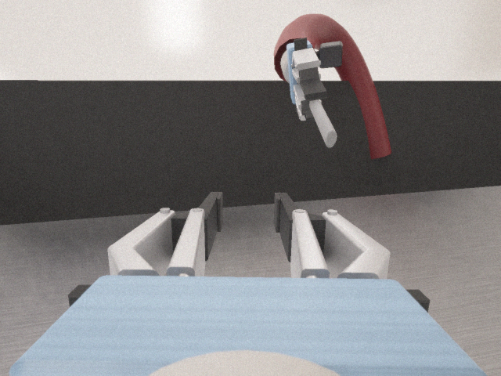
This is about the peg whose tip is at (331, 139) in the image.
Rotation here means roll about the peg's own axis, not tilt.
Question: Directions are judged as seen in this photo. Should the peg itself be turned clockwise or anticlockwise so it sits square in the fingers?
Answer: Anticlockwise
